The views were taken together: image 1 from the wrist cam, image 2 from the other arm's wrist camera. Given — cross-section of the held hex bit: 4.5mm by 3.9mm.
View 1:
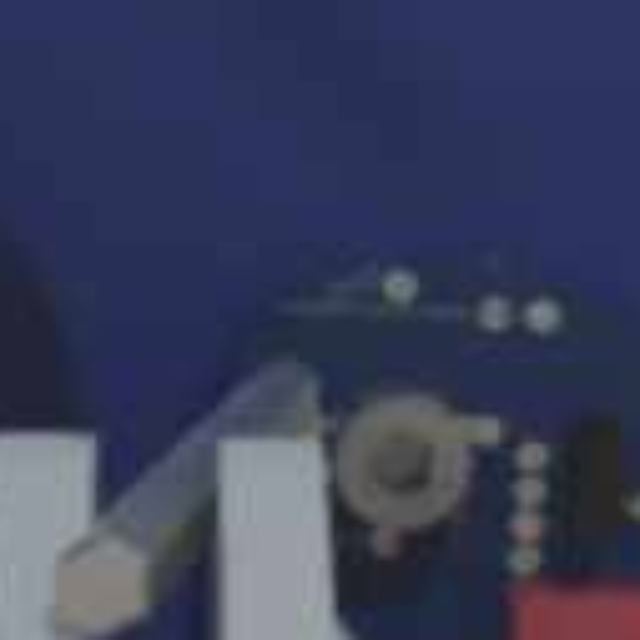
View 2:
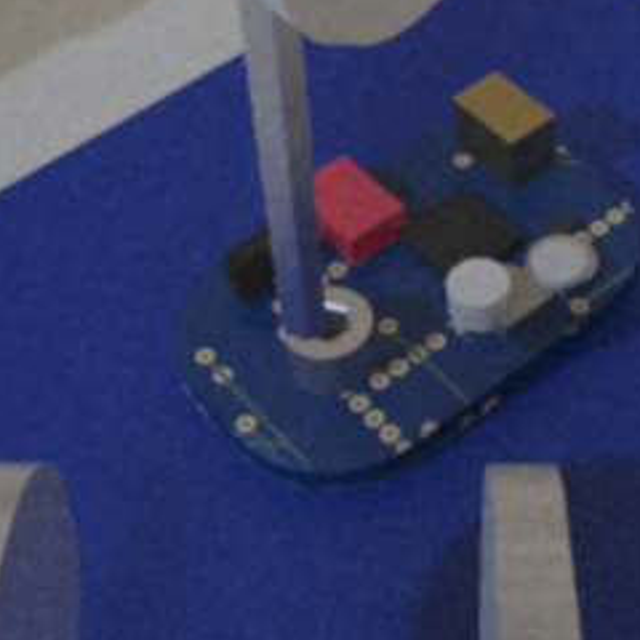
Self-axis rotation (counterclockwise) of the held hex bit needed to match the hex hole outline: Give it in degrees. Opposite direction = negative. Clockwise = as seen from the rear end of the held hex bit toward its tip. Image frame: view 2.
-1

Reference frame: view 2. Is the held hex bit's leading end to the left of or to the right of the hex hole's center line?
left

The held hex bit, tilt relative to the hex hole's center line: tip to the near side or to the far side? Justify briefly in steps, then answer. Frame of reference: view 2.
If it were straight, the held hex bit would be seen about 40° from end-on
It's seen about 31° from end-on
Its rear end leans 40 - 31 = 9° to the near side, so its tip points to the far side
So: far side

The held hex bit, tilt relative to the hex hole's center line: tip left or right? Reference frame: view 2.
left

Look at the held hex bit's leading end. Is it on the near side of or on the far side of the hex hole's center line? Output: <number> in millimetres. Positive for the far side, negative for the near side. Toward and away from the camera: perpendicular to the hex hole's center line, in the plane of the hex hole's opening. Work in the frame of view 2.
-11.1
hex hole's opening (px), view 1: (403, 464)
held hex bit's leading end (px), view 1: (288, 391)
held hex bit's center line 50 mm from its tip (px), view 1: (160, 525)
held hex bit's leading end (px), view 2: (304, 321)
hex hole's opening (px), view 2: (326, 322)
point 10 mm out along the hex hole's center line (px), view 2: (313, 257)
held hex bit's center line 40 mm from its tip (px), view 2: (269, 14)
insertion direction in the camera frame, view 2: [0.07, 0.64, 0.77]
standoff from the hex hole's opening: 14.2 mm
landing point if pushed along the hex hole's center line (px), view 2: (325, 413)
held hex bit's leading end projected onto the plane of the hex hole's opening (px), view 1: (279, 360)
